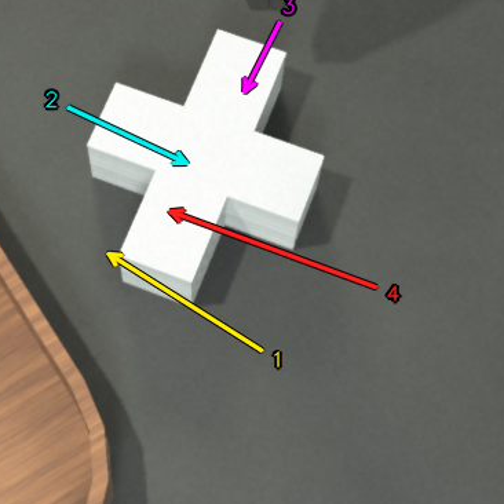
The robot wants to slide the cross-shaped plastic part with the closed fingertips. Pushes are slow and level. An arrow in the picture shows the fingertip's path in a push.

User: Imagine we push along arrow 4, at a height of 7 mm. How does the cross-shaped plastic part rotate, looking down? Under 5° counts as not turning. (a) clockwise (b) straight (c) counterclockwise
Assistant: a
